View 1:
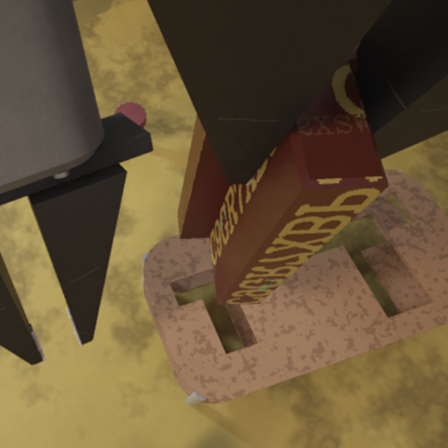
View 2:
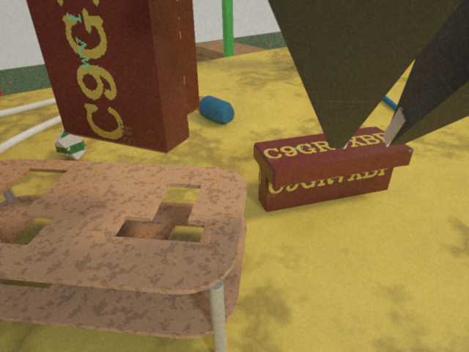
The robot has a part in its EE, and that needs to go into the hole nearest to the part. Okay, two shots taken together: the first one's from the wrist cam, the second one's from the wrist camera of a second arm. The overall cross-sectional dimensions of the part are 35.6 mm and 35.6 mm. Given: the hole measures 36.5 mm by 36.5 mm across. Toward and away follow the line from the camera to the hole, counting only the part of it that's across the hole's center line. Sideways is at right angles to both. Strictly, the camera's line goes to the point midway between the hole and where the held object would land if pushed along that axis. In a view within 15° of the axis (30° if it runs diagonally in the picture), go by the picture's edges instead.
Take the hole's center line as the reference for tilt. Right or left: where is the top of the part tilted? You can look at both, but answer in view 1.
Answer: right

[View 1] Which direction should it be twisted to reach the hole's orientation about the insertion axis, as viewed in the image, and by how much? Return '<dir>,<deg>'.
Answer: counterclockwise,17

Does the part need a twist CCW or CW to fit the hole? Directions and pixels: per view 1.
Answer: It needs a 17° twist CCW.

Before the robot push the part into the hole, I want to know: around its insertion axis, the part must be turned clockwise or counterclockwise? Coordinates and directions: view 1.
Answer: Counterclockwise

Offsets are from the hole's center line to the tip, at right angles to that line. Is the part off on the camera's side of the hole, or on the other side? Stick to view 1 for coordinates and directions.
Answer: the other side

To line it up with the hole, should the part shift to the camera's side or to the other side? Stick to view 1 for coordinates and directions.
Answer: the camera's side

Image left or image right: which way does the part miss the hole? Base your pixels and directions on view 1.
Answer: Image left

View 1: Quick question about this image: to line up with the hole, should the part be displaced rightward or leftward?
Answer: It should be displaced rightward.

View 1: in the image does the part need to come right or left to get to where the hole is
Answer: right
